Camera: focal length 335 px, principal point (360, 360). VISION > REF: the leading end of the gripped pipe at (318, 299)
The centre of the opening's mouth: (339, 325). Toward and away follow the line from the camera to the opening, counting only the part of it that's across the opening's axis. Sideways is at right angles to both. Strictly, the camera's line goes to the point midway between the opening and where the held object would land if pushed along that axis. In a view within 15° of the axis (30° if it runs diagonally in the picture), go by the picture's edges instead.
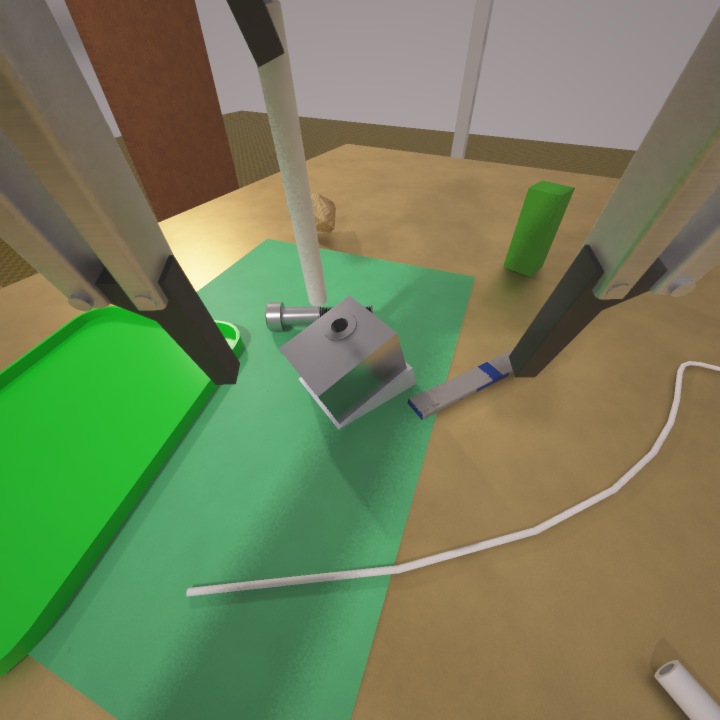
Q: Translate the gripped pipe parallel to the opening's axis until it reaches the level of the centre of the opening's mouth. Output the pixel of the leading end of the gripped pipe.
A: (327, 317)

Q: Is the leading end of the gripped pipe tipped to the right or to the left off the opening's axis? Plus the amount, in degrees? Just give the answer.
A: left, 12°

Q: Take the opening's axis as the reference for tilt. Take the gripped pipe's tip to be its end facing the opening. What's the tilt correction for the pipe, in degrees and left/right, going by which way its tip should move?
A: 12° right

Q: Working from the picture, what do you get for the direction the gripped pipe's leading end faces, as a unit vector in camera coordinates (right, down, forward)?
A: [0.03, 0.57, 0.82]

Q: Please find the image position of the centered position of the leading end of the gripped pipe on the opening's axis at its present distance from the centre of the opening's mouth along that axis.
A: (330, 307)

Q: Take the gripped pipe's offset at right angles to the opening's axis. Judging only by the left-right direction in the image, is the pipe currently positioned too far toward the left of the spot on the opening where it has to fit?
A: Yes

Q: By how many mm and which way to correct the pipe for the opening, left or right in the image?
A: 4.5 mm right

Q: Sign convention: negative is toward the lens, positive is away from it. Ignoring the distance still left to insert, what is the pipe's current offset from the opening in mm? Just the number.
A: 11.1

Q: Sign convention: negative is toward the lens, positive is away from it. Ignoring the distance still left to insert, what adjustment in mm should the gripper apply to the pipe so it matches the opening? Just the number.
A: -11.1

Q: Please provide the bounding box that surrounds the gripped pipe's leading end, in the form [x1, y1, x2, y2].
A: [309, 293, 327, 306]

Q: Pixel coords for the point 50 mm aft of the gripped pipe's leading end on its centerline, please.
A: (304, 227)

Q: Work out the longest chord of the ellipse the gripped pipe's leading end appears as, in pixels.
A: 18 px

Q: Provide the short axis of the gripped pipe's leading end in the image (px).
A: 13 px

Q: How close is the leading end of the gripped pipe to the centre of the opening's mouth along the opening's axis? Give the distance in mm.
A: 17.1 mm
